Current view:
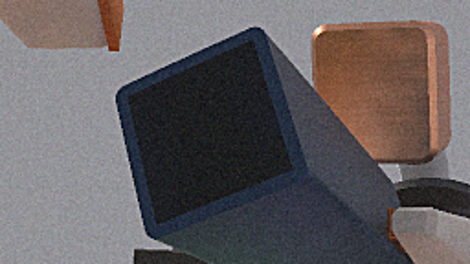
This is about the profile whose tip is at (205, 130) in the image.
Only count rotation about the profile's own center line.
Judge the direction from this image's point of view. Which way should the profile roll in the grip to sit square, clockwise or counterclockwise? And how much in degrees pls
Clockwise, 22°

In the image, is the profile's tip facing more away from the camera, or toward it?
Toward

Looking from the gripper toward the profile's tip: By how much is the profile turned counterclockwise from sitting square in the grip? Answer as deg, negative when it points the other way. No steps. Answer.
-22

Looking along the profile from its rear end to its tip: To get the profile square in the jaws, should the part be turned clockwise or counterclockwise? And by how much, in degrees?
Counterclockwise, 22°

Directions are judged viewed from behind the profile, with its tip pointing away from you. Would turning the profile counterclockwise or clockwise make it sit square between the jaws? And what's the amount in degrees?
Counterclockwise, 22°
